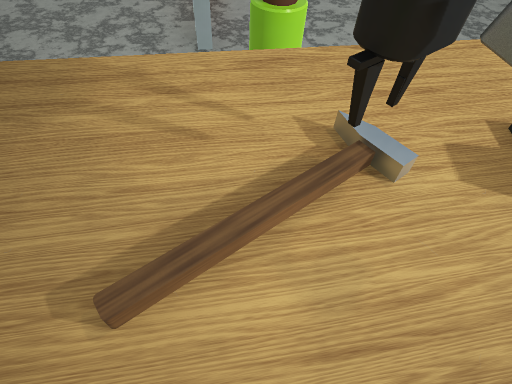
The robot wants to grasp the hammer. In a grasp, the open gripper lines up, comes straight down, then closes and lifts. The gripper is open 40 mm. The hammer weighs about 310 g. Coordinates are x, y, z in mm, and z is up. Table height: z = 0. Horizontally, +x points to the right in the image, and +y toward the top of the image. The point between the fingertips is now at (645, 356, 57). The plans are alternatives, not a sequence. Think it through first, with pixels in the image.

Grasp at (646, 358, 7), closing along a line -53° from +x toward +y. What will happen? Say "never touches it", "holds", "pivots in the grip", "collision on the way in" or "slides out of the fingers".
Open fingertips: (340, 144) and (372, 169)
Their height above the table: 7 mm
Way in: clear.
The fingers overlap it by 10 mm from their tips.
Width at the pads: 19 mm
Once gripped, the pads press on it head-on.
Weight: about 310 g
Center of mass: (359, 157), 3 mm horizontally from the middle of where it's gripped
The pads can hold that.
Answer: holds

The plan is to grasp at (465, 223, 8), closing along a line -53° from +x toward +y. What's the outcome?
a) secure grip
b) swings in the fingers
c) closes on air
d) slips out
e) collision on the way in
Open fingertips: (108, 271) and (132, 321)
Their height above the table: 8 mm
Way in: clear.
The fingers overlap it by 9 mm from their tips.
Width at the pads: 19 mm
Once gripped, the pads press on it head-on.
Weight: about 310 g
Center of mass: (359, 157), 225 mm horizontally from the middle of where it's gripped
That's more twist than the pads can resist.
Answer: b

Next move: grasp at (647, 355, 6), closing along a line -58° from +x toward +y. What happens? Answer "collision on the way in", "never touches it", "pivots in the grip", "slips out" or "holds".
Open fingertips: (342, 146) and (372, 172)
Their height above the table: 6 mm
Way in: clear.
The fingers overlap it by 10 mm from their tips.
Width at the pads: 20 mm
Once gripped, the pads press on it about 5° from head-on.
Weight: about 310 g
Center of mass: (359, 157), 3 mm horizontally from the middle of where it's gripped
The pads can hold that.
Answer: holds

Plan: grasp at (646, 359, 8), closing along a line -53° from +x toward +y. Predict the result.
Open fingertips: (340, 143) and (372, 168)
Their height above the table: 8 mm
Way in: clear.
The fingers overlap it by 9 mm from their tips.
Width at the pads: 19 mm
Once gripped, the pads press on it head-on.
Weight: about 310 g
Center of mass: (359, 157), 3 mm horizontally from the middle of where it's gripped
The pads can hold that.
Answer: It's held firmly, and lifts cleanly.

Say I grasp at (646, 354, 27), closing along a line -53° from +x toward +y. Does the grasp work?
Open fingertips: (345, 130) and (380, 156)
Their height above the table: 27 mm
Way in: clear.
Between the pads: nothing. They close 11 mm short of it.
Answer: No.
